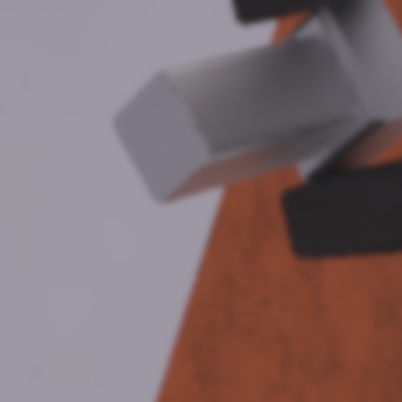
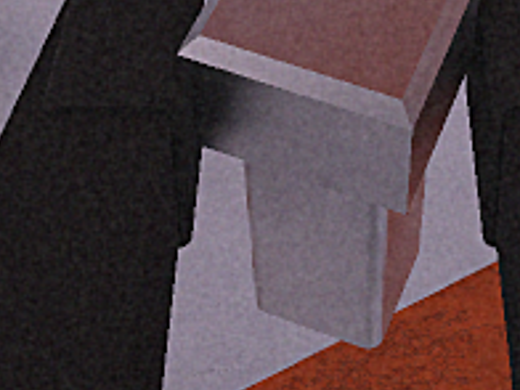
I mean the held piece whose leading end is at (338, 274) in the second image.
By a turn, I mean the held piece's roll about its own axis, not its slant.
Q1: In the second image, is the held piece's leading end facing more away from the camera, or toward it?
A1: Away

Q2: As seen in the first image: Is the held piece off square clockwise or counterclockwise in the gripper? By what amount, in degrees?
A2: Counterclockwise, 21 degrees

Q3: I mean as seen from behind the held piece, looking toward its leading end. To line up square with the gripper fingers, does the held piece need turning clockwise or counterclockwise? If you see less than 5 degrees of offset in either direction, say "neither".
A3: Counterclockwise

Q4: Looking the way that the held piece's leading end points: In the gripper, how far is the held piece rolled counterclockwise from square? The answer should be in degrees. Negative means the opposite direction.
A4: -21
